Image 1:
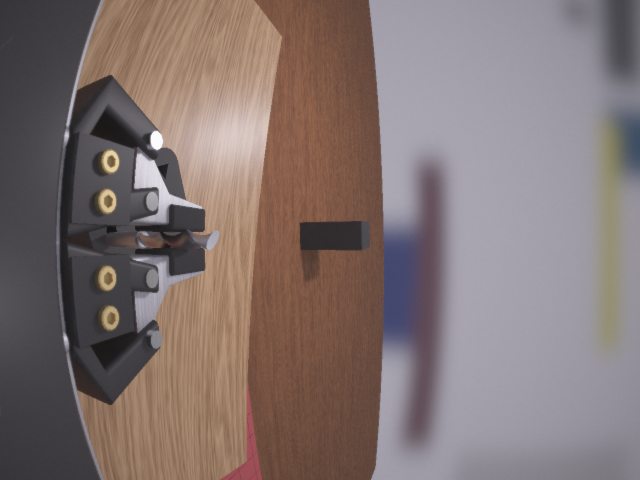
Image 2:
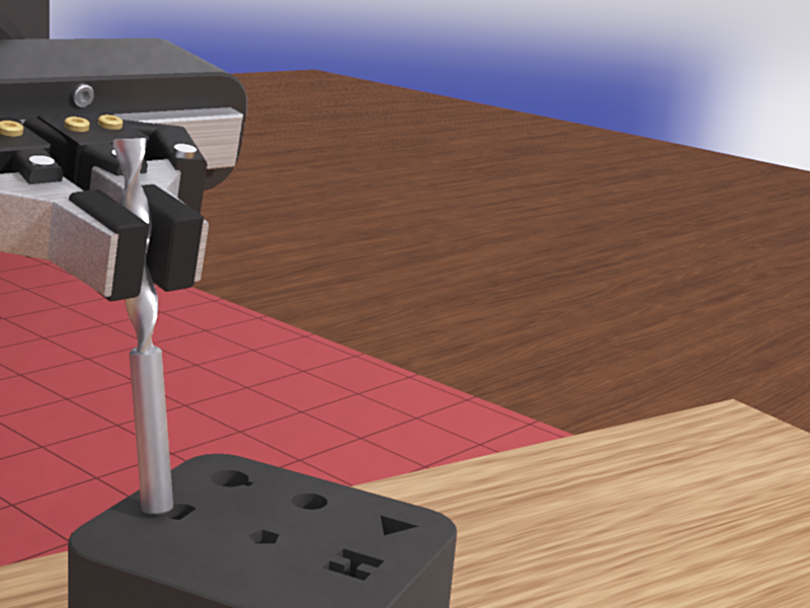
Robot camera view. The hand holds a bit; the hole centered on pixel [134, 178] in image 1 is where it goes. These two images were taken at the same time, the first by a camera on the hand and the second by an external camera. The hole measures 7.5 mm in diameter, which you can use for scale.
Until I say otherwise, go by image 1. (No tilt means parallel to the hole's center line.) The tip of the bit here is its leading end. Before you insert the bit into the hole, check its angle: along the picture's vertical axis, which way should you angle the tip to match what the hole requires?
Up
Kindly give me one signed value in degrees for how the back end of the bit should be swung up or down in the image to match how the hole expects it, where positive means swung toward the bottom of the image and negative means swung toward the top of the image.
+2°
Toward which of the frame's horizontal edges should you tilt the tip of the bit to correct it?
Toward the top edge
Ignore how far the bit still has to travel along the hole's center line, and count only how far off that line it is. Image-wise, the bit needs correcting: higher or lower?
Higher
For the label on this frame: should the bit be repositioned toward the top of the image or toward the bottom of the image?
Top
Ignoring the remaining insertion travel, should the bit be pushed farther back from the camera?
Yes.
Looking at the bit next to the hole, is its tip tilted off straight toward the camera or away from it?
Its tip is tilted off away from the camera.
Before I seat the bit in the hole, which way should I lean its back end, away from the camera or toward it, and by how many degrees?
Away from the camera, by 10 degrees.
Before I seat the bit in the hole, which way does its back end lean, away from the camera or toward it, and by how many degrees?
Toward the camera, by 10 degrees.
